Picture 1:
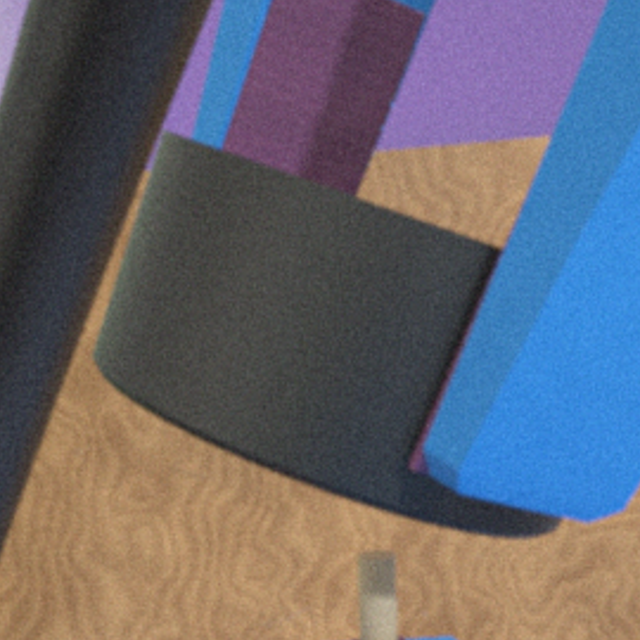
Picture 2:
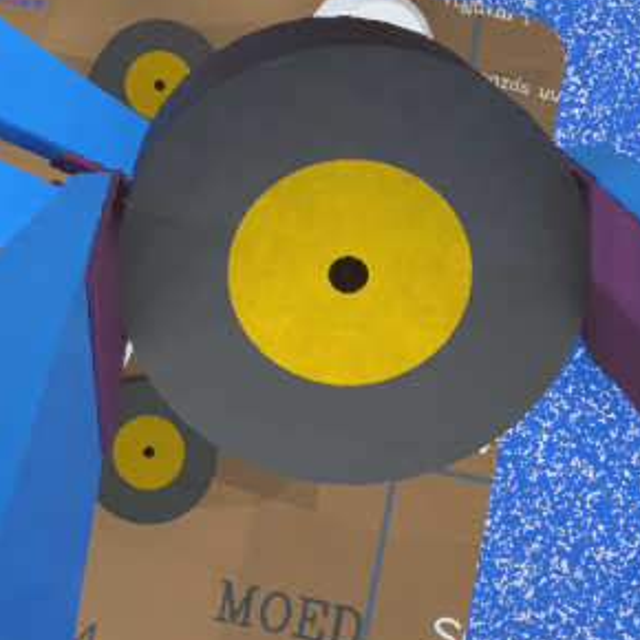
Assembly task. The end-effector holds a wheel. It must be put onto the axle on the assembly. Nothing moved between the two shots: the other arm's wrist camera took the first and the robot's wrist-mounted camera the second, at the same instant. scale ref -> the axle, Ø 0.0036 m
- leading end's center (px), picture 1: (320, 438)
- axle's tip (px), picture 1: (376, 555)
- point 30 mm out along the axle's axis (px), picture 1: (367, 230)
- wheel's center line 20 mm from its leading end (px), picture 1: (408, 220)
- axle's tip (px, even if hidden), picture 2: (305, 266)
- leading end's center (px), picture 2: (326, 212)
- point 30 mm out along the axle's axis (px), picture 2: (394, 260)
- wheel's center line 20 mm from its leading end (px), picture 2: (347, 273)
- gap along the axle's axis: 12.3 mm
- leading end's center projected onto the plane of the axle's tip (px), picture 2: (296, 218)
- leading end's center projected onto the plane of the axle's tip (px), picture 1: (326, 567)

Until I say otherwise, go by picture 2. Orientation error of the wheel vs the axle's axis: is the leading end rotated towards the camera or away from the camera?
away

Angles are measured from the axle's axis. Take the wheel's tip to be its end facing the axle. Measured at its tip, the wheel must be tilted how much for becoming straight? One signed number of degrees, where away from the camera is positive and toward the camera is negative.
-15°

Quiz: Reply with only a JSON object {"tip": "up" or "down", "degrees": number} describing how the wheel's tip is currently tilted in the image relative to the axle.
{"tip": "up", "degrees": 19}

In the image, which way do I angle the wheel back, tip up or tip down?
Tip down

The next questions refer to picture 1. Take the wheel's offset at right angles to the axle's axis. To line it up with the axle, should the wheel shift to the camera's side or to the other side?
the other side

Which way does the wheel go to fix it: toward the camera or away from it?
Away from the camera, 3.6 mm.
